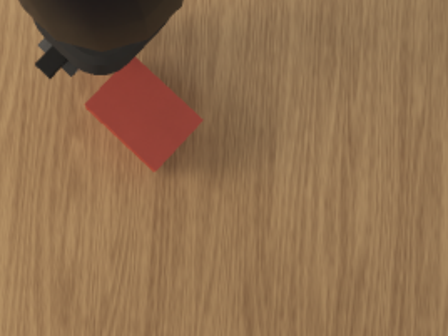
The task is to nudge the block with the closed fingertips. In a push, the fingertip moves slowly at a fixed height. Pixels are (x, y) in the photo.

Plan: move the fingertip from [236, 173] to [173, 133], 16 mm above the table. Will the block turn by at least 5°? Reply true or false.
false
